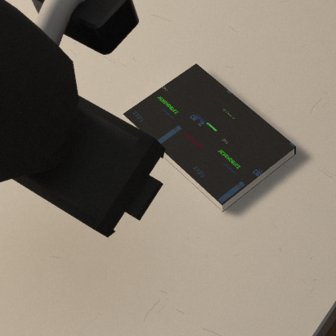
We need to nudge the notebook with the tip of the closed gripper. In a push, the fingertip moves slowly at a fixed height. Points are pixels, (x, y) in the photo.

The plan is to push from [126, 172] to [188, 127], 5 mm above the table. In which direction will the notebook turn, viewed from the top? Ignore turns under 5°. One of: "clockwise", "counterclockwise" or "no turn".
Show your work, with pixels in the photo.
In the photo, it goes mostly right.
The center of mass is at [208, 133].
The push's line passes above the center of mass.
Pushing right, above the center of mass, turns it clockwise.
Answer: clockwise
